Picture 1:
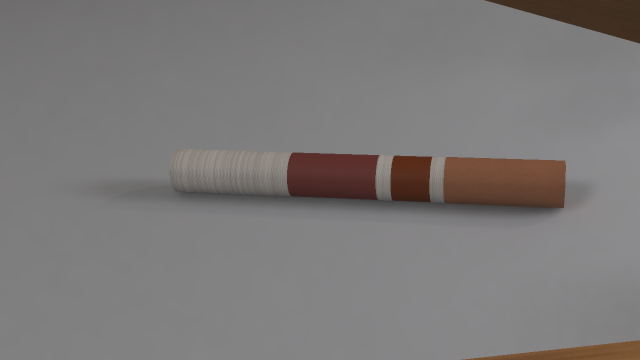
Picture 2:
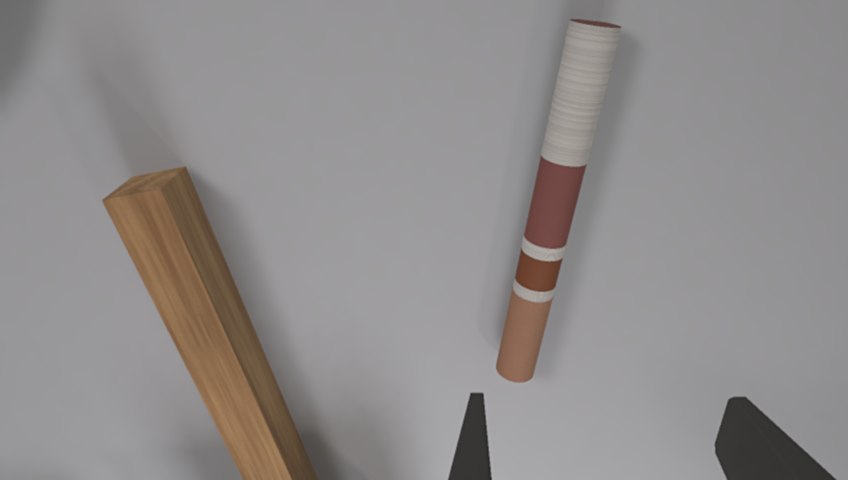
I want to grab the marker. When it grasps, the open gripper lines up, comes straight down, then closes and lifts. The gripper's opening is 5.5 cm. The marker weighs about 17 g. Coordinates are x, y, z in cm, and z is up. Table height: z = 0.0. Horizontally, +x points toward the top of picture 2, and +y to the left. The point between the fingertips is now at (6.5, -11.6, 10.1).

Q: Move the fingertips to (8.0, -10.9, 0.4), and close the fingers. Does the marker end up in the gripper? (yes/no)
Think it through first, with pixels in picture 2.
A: Open fingertips: (448, 194) and (599, 195)
Their height above the table: 0.4 cm
Way in: clear.
The fingers overlap it by 1.2 cm from their tips.
Width at the pads: 1.6 cm
Once gripped, the pads press on it head-on.
Weight: about 17 g
Center of mass: (548, 223), 1.0 cm horizontally from the middle of where it's gripped
The pads can hold that.
Answer: yes

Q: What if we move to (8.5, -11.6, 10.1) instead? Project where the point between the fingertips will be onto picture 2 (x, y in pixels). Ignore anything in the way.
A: (610, 352)

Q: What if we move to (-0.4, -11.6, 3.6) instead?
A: (535, 428)

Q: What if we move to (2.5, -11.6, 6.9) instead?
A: (558, 439)

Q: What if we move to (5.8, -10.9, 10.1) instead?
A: (564, 442)

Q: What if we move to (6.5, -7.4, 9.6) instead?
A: (419, 399)
